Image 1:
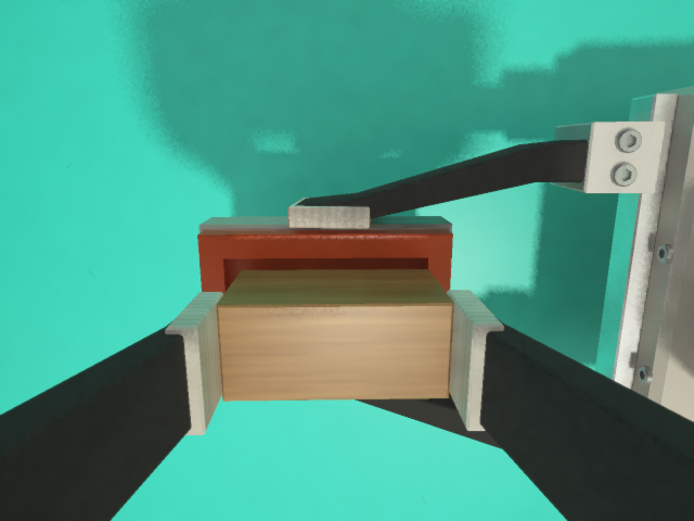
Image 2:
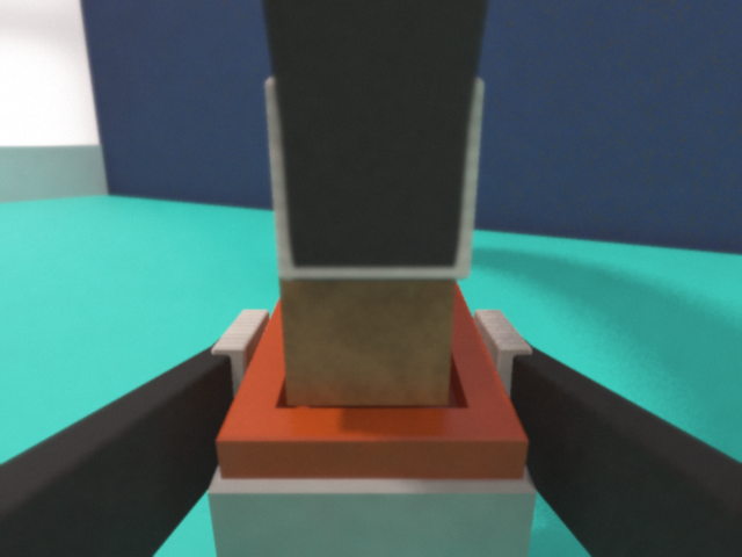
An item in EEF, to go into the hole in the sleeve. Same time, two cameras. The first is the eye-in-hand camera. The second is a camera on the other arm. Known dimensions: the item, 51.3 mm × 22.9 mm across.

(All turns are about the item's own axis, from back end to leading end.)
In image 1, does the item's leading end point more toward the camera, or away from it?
away
